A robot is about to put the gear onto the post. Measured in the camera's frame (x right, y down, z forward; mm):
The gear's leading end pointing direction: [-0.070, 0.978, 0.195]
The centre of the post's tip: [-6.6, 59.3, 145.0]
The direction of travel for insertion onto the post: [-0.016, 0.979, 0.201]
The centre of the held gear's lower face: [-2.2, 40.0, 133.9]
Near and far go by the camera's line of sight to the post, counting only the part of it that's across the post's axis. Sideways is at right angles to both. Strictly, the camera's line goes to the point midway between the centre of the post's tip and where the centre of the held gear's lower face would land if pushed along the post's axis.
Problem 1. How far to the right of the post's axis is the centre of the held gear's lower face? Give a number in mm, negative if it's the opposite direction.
3.9
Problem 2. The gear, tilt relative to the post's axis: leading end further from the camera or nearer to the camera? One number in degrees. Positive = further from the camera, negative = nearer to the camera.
0
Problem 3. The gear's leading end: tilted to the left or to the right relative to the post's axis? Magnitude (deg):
left, 3°
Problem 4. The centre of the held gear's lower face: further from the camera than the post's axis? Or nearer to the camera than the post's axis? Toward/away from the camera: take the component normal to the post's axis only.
nearer
